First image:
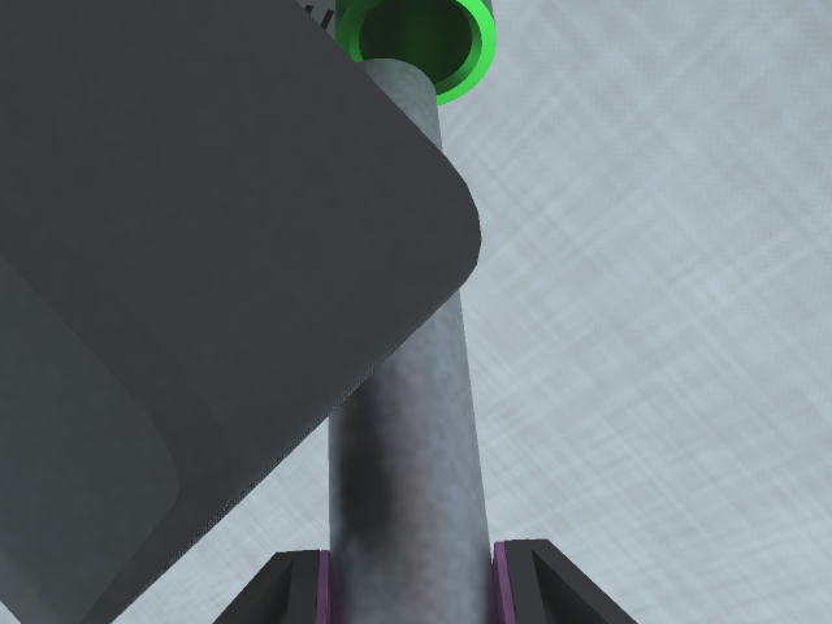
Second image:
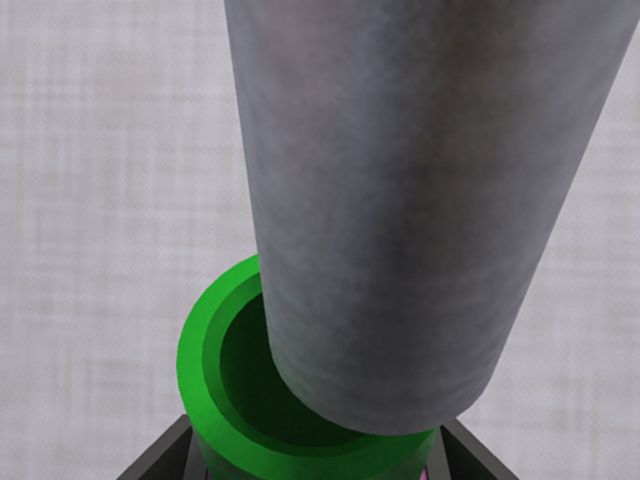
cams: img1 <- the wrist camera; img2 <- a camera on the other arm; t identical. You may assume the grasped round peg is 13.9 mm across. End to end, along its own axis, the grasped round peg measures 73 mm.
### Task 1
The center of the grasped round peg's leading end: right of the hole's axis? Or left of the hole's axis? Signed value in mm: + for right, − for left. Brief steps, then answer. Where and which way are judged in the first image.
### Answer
Tip at (381, 103), hole at (415, 48)
Gap along the axis ≈ 7.2 mm
Pushed straight in, it lands at (379, 63)
Its miss has a component of 36.9 px left
Scale that way ≈ 7.77 px/mm
Offset = 36.9 / 7.77 = 4.7 mm
Final answer: -4.7
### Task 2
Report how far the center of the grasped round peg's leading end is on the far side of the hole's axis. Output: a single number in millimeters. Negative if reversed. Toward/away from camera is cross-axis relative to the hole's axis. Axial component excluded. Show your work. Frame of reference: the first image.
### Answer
The first image: tip at (381, 103), hole at (415, 48)
The second image: tip at (382, 326), hole at (315, 344)
Let g be the gap along the axis, d the offset away from the first image's camera, and s the offset to the right in the first image
s ≈ -4.7 mm
In the first image it looks 6.1 mm out along the axis: 0.64 g + 0.77 d + 0.03 s = 6.1
In the second image it looks 4.1 mm across the axis (right is positive): 0.88 d - 0.48 s = 4.1
Solving: g = 7.2 mm, d = 2.1 mm
Final answer: 2.1
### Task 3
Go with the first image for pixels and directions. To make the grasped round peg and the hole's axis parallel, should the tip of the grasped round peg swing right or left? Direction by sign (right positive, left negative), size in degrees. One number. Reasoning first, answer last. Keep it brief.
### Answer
Tip at (381, 103)
50 mm back along its center line: (406, 497)
If it were straight, that would be at (393, 498)
The difference has a component of 13.0 px right
At about 11.1 px/mm, that's 13.0 / 11.1 = 1.2 mm
Its tail end leans asin(1.2 / 50) = 1° that way, so its tip points left
Final answer: 1
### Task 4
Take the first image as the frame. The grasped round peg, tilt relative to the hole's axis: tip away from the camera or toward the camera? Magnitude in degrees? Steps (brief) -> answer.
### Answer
Tip at (381, 103)
50 mm back along its center line: (406, 497)
If it were straight, that would be at (393, 498)
The difference has a component of 0.2 px away from the camera
At about 3.35 px/mm, that's 0.2 / 3.35 = 0.1 mm
Its tail end leans asin(0.1 / 50) = 0° that way
Final answer: 0 deg
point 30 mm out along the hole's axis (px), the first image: (429, 238)
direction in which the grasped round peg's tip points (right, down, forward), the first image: [-0.07, -0.86, 0.51]
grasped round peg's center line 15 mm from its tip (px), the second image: (407, 123)
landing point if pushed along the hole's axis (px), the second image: (373, 383)
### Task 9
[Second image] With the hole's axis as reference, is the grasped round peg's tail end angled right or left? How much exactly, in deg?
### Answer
left, 1 deg
